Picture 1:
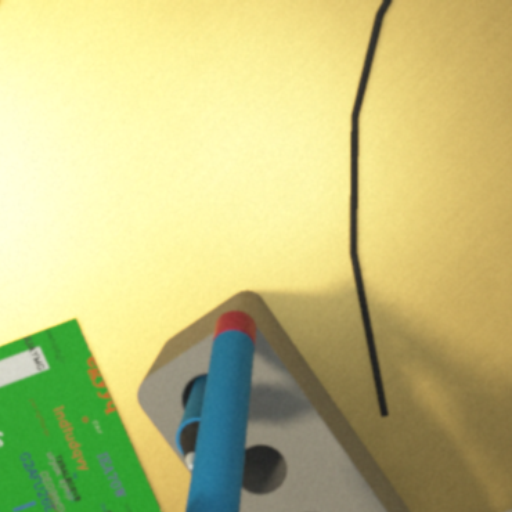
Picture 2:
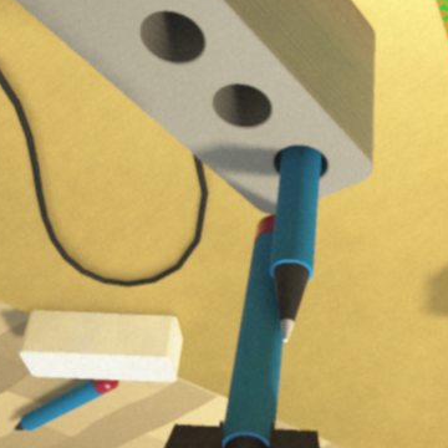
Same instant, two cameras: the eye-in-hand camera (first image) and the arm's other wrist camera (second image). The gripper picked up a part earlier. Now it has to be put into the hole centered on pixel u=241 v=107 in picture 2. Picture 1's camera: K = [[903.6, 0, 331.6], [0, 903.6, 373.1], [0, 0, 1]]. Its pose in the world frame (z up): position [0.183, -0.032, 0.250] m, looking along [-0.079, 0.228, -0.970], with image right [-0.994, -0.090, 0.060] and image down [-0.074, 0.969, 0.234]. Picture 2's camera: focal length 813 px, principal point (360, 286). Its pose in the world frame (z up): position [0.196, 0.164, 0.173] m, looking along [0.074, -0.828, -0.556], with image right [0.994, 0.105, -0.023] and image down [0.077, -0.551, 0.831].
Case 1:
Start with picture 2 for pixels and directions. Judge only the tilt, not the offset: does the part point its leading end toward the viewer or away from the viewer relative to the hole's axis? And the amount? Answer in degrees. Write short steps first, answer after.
If it were straight, the part would be seen about 53° from end-on
It's seen about 31° from end-on
Its tail end leans 53 - 31 = 22° toward the viewer, so its leading end points away from the viewer
Answer: 22° away
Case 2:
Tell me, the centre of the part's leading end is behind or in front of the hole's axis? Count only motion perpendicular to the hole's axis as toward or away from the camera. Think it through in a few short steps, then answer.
Picture 2: leading end at (275, 228), hole at (241, 107)
Picture 1: leading end at (236, 325), hole at (261, 470)
Let g be the gap along the axis, d the offset away from picture 2's camera, and s the offset to the right in picture 2
s ≈ 10.7 mm
In picture 2 it looks 27.3 mm out along the axis: 0.7 g + 0.71 d - 0.03 s = 27.3
In picture 1 it looks -31.7 mm out along the axis: 0.34 g - 0.94 d - 0.1 s = -31.7
Solving: g = 4.7 mm, d = 34.3 mm
Answer: Behind
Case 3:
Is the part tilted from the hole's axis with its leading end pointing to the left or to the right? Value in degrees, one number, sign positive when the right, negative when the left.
1
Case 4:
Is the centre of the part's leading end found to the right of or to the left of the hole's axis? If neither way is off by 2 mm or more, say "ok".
Right
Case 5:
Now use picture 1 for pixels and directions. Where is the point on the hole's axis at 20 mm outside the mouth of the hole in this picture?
(259, 501)
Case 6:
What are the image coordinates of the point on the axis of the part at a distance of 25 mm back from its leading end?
(227, 391)
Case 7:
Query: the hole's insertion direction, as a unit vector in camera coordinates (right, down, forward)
[-0.06, -0.23, 0.97]
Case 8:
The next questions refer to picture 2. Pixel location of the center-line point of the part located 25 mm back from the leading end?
(267, 287)
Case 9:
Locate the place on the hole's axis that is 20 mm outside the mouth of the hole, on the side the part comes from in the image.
(231, 178)
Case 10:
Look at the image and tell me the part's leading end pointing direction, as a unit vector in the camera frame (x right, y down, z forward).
[-0.02, -0.57, 0.82]
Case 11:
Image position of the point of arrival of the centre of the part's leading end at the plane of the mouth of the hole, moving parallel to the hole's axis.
(276, 214)
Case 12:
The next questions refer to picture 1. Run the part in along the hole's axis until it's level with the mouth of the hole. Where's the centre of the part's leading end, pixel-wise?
(237, 322)
